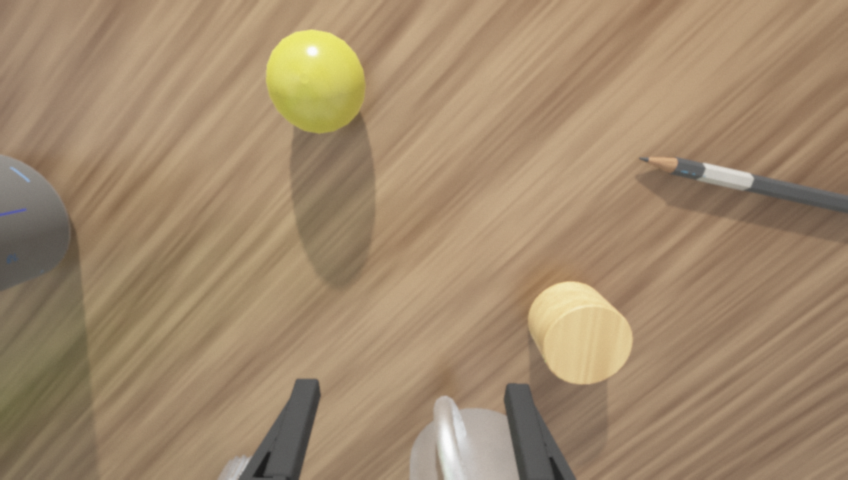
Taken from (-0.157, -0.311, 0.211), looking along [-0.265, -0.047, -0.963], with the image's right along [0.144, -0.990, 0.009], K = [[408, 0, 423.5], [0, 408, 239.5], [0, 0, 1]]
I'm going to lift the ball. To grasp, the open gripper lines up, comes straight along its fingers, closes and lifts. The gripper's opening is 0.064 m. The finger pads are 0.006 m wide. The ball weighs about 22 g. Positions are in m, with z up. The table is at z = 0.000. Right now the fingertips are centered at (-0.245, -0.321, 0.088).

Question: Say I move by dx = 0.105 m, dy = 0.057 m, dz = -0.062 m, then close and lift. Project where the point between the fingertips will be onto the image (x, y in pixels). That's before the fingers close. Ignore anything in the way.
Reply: (314, 66)

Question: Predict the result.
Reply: It's held firmly, and lifts cleanly.

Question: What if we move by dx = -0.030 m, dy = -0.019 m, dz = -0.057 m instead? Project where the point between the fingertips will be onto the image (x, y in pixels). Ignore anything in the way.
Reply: (444, 375)

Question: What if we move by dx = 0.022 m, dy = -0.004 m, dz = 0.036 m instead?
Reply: (439, 405)

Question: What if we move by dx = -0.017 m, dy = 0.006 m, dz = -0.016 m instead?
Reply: (393, 398)

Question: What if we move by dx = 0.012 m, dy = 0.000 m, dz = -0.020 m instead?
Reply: (418, 329)
